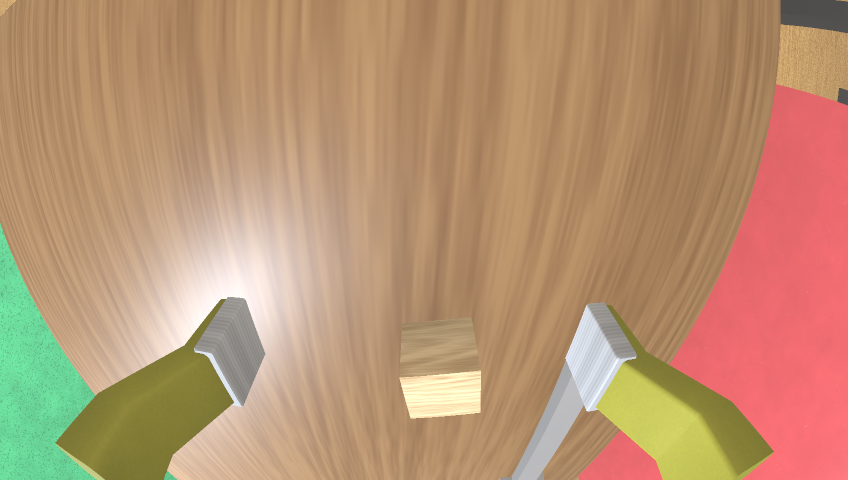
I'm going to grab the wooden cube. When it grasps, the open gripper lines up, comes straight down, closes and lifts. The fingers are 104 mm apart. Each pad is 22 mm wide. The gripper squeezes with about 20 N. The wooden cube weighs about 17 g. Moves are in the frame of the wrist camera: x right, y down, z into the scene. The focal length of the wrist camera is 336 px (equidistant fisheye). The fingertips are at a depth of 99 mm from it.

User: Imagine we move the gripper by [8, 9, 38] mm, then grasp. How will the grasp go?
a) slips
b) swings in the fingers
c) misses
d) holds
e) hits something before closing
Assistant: d

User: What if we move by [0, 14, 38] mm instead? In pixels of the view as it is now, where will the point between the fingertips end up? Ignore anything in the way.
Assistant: [418, 342]
